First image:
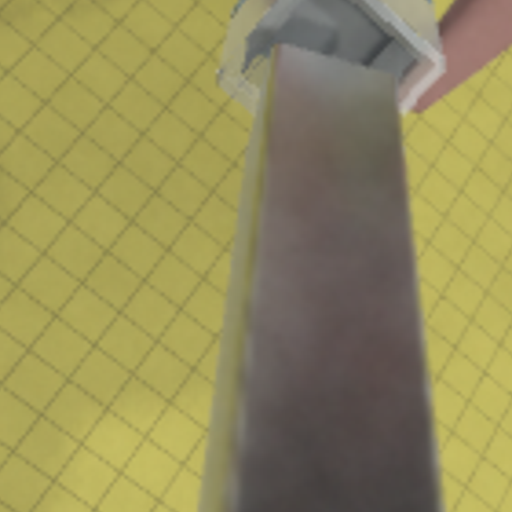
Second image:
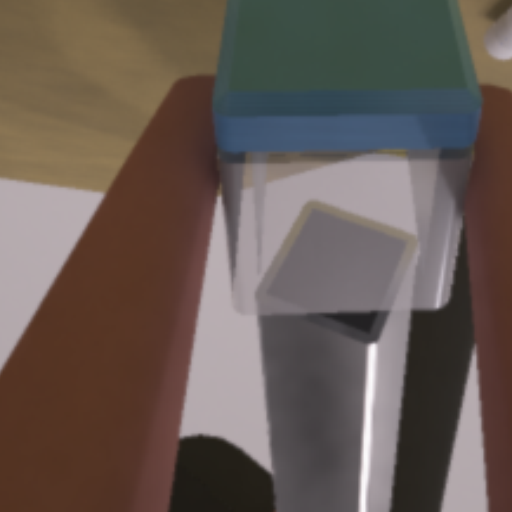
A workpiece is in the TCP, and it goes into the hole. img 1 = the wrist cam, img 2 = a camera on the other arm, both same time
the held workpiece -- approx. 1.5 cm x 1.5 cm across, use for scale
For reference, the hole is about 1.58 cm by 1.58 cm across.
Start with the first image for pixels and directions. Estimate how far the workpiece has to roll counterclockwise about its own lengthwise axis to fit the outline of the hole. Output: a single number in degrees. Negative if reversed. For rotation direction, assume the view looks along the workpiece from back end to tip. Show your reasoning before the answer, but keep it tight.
Across its tip, its midline runs from (258, 102) to (381, 136)
Matched to the hole, that would run from (270, 78) to (368, 159)
So it's rolled about 25° counterclockwise
Answer: -25
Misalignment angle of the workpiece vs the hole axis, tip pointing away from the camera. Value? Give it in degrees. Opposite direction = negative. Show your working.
Tip at (320, 119)
50 mm back along its center line: (315, 349)
If it were straight, that would be at (312, 341)
The difference has a component of 8.0 px away from the camera
At about 10.08 px/mm, that's 8.0 / 10.08 = 0.8 mm
Its back end leans asin(0.8 / 50) = 1° that way, so its tip points toward the camera
Answer: -1
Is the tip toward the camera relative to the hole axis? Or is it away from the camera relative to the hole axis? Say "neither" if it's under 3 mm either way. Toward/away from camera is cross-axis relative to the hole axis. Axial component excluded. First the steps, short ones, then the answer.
The first image: tip at (320, 119), hole at (330, 72)
The second image: tip at (339, 266), hole at (339, 220)
Let g be the gap along the axis, d the offset away from the first image's camera, and s the offset to the right in the first image
s ≈ -1.1 mm
In the first image it looks 5.3 mm out along the axis: 0.33 g + 0.94 d + 0.01 s = 5.3
In the second image it looks 5.1 mm out along the axis: 0.61 g - 0.64 d + 0.46 s = 5.1
Solving: g = 11.0 mm, d = 1.8 mm
Answer: neither
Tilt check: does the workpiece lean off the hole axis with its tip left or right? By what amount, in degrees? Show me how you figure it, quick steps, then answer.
Tip at (320, 119)
50 mm back along its center line: (315, 349)
If it were straight, that would be at (312, 341)
The difference has a component of 2.9 px right
At about 11.76 px/mm, that's 2.9 / 11.76 = 0.2 mm
Its back end leans asin(0.2 / 50) = 0° that way
Answer: 0 degrees
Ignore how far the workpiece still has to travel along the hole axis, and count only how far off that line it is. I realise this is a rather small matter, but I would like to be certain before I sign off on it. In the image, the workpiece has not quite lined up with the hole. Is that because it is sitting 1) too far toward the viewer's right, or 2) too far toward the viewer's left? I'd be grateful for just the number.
2
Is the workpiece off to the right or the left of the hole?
It's off to the left.
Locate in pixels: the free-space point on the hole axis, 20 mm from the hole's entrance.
(329, 134)
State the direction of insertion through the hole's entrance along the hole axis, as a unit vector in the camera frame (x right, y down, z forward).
[-0.02, -0.61, 0.79]
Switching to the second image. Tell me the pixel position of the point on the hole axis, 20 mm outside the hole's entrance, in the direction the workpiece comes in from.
(336, 325)
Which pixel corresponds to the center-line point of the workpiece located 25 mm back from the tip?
(338, 376)
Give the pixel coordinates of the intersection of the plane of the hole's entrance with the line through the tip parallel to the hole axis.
(341, 204)
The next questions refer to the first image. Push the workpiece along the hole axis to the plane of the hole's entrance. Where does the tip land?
(321, 86)
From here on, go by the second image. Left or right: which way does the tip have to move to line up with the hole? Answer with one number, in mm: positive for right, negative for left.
-0.1
